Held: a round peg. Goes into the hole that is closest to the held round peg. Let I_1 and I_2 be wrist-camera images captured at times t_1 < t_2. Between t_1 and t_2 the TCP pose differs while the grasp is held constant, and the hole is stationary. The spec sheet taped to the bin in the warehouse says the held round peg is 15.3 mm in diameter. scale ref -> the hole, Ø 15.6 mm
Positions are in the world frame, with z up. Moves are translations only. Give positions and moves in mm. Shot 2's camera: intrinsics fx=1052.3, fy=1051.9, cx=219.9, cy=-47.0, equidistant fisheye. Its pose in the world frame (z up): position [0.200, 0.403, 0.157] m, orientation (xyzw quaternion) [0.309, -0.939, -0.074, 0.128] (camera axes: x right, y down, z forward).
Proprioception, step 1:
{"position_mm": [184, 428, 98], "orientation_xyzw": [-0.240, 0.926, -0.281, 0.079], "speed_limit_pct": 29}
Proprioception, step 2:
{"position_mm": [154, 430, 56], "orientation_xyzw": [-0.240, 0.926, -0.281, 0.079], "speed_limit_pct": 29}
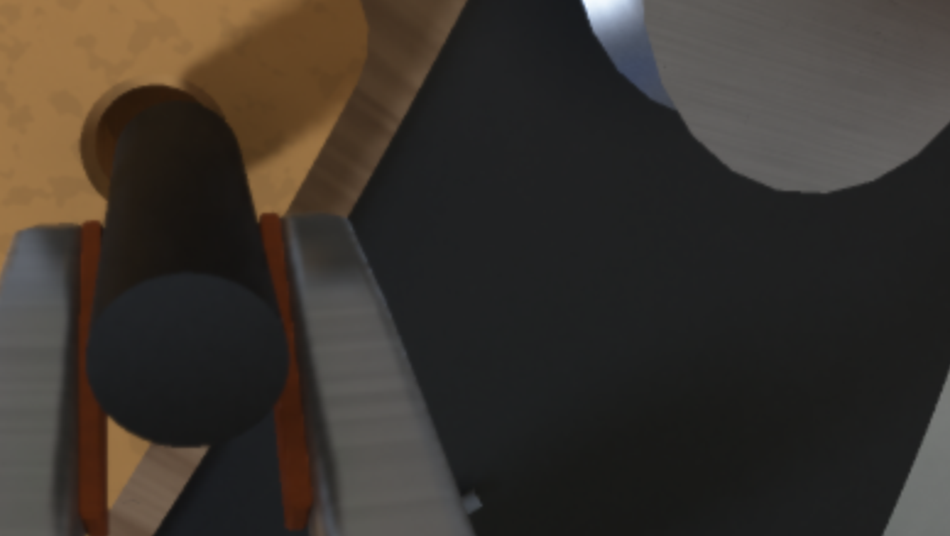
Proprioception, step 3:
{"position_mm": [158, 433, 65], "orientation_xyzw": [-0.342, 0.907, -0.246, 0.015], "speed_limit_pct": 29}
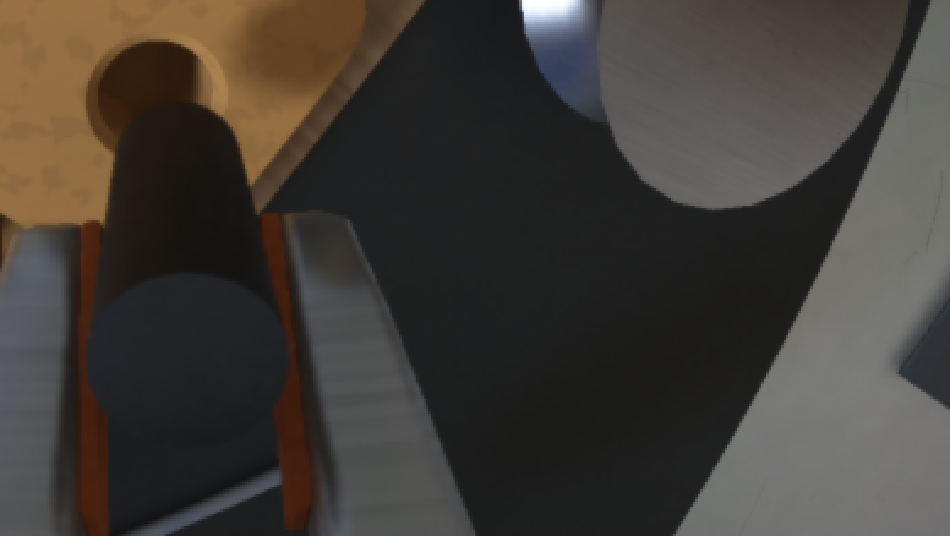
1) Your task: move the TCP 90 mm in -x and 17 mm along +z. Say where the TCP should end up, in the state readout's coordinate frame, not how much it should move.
[68, 433, 82]
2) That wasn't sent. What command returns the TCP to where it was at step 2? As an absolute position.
[154, 430, 56]
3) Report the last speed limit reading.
29%
